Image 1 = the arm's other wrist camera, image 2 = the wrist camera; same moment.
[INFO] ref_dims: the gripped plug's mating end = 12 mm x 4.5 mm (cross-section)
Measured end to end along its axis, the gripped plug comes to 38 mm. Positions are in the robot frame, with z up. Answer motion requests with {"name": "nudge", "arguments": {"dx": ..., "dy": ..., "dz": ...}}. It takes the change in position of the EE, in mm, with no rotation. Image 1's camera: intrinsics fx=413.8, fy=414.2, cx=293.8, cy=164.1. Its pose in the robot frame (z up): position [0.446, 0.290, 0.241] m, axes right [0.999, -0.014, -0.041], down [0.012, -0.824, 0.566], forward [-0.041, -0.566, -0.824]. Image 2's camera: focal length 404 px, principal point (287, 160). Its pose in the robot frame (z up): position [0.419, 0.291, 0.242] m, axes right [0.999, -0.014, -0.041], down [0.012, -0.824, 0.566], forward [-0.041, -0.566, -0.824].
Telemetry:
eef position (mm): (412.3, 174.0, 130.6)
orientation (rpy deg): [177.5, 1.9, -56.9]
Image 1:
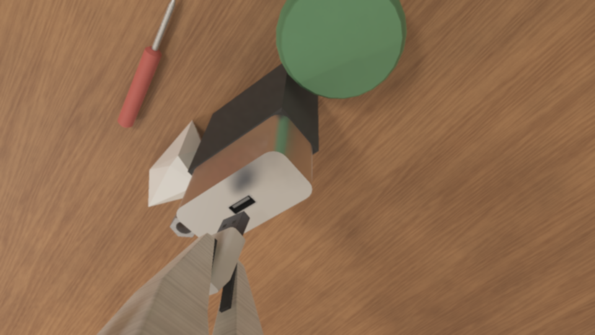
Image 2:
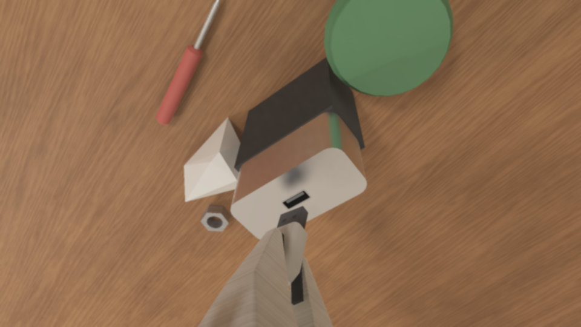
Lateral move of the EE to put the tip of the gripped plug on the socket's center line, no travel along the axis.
{"name": "nudge", "arguments": {"dx": 0.5, "dy": -1.8, "dz": 0.0}}
